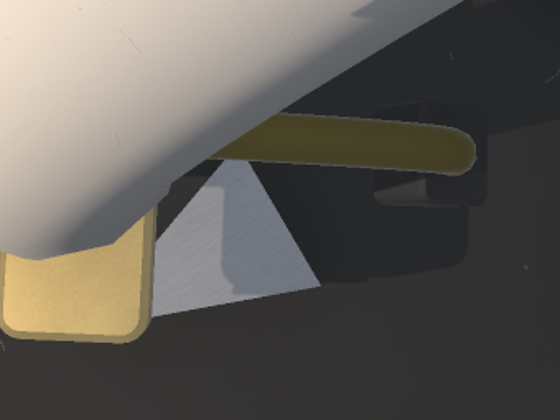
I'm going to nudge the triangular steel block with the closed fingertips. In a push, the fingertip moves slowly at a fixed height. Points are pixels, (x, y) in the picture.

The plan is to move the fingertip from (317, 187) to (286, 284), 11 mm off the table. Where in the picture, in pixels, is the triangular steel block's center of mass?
(214, 252)

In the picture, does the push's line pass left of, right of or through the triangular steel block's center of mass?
Right of it

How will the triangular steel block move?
It slides, and turns clockwise by about 30° (seen from above).
